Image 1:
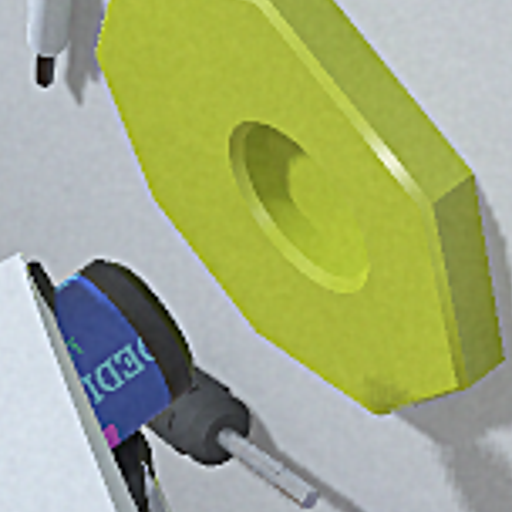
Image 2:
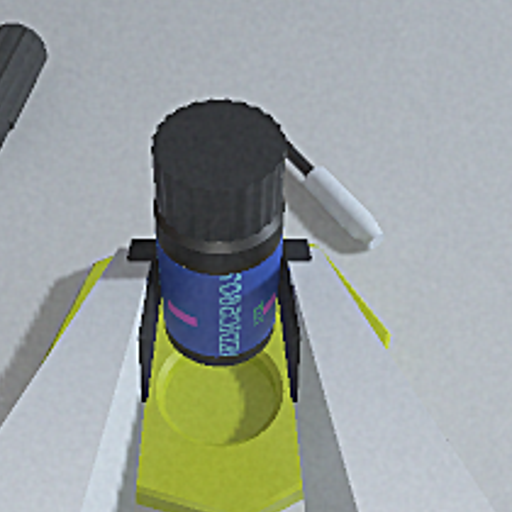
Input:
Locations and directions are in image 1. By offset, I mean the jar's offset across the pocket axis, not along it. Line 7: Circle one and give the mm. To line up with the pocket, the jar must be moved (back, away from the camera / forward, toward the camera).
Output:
Back, away from the camera, 1 mm
